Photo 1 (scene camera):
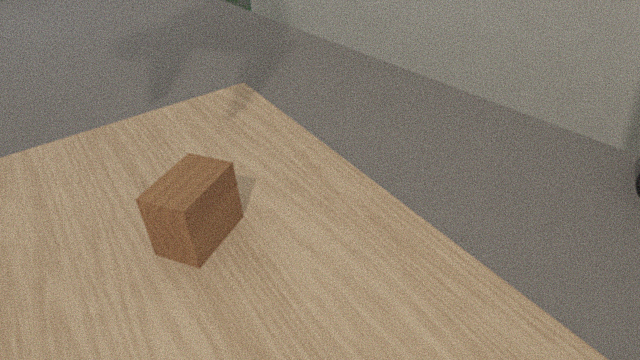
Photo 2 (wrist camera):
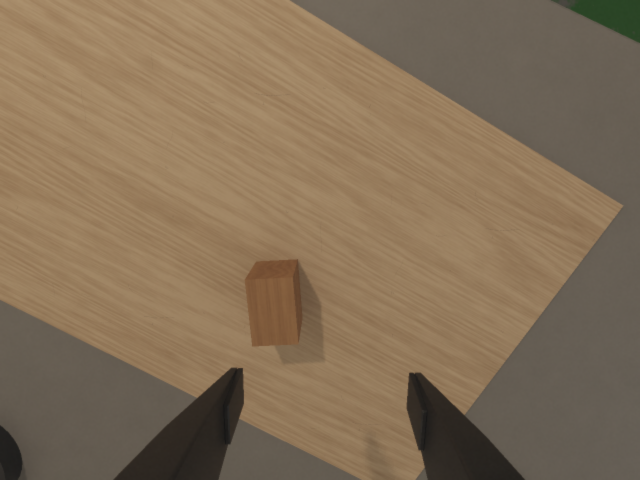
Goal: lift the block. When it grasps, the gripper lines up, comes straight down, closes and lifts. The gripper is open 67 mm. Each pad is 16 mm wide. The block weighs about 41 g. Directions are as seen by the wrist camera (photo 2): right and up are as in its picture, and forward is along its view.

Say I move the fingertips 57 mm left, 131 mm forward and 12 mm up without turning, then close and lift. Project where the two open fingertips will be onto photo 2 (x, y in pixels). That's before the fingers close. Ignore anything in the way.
[199, 305] and [290, 307]

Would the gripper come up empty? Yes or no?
Yes
